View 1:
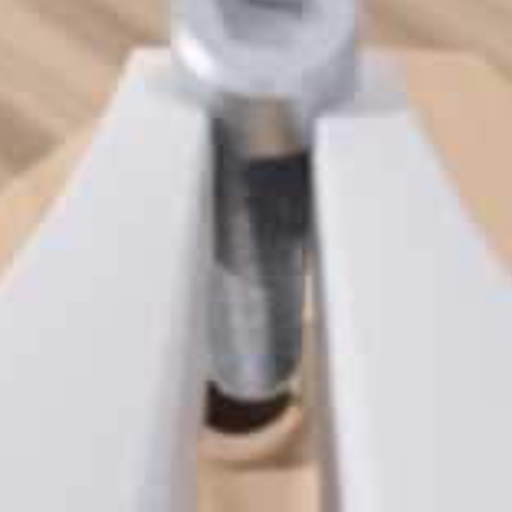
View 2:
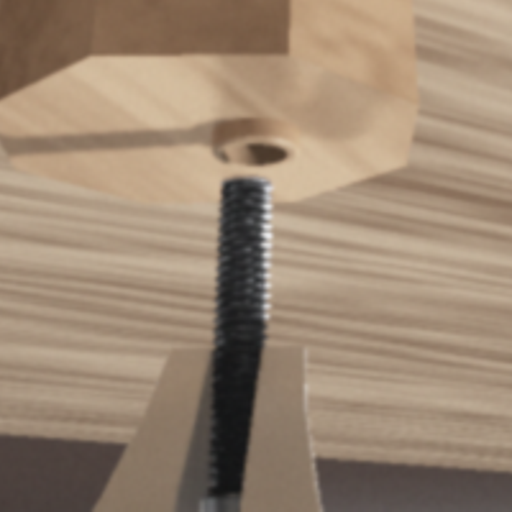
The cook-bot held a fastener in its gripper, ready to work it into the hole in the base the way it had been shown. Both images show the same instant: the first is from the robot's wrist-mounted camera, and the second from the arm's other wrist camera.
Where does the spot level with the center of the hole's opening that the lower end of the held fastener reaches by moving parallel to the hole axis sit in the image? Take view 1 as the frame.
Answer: (252, 375)
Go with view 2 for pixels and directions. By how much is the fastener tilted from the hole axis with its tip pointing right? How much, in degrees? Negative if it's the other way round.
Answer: +1
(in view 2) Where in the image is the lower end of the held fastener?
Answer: (246, 181)
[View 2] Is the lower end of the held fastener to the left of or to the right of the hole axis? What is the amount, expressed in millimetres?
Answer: 0.9 mm left
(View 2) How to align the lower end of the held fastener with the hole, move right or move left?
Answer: right
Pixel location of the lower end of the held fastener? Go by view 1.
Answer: (252, 354)
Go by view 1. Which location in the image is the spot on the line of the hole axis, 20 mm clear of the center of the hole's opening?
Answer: (235, 220)
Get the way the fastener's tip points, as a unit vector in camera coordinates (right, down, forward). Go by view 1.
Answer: [-0.01, 0.69, 0.73]
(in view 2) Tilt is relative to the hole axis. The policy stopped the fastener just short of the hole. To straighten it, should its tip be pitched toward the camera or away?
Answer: Its tip should be pitched away from the camera.
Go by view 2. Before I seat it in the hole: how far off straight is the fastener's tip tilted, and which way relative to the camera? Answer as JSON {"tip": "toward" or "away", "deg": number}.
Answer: {"tip": "toward", "deg": 2}
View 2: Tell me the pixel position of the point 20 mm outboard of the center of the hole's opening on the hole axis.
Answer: (251, 350)
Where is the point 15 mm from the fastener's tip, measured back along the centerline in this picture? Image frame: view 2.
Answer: (240, 329)
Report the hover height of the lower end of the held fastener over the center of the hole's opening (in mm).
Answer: 2.9
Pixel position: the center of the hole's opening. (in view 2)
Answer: (255, 155)
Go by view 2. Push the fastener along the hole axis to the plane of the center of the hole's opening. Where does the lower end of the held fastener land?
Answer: (247, 155)
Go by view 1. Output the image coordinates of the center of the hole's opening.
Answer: (237, 376)
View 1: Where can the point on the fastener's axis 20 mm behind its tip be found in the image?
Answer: (260, 180)
